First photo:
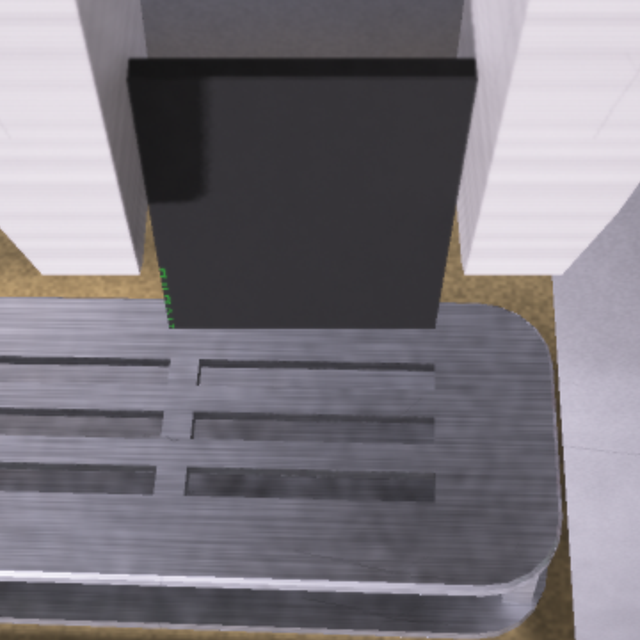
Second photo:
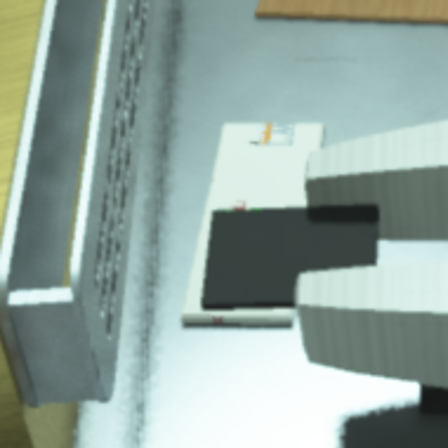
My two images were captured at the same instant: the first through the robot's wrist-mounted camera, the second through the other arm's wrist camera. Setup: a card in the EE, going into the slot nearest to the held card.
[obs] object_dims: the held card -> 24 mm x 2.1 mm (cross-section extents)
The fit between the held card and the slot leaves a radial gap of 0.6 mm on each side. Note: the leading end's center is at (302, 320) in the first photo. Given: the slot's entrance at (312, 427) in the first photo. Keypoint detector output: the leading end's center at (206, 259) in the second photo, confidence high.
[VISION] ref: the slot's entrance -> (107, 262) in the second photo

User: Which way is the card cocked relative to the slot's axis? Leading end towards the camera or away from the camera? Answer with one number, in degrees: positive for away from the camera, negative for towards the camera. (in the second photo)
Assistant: 2
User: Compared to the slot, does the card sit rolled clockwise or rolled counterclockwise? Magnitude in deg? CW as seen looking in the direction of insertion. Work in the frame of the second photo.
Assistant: 3 deg counterclockwise
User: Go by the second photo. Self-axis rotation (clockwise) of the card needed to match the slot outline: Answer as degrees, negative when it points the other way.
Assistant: 3
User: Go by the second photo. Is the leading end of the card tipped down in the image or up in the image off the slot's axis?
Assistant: Up
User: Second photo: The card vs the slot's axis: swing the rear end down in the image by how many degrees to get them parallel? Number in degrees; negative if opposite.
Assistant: -2
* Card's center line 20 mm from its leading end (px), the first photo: (302, 179)
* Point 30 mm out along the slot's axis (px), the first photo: (294, 255)
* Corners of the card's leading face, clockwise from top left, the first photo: (170, 311), (433, 311), (434, 330), (169, 330)
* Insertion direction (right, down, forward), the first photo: [0.06, 0.52, 0.85]
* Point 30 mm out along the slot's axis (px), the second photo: (267, 251)
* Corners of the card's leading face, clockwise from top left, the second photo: (211, 209), (213, 217), (201, 311), (199, 304)
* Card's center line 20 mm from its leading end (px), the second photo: (313, 255)
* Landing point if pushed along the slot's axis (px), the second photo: (108, 266)
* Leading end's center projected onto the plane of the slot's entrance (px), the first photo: (312, 418)
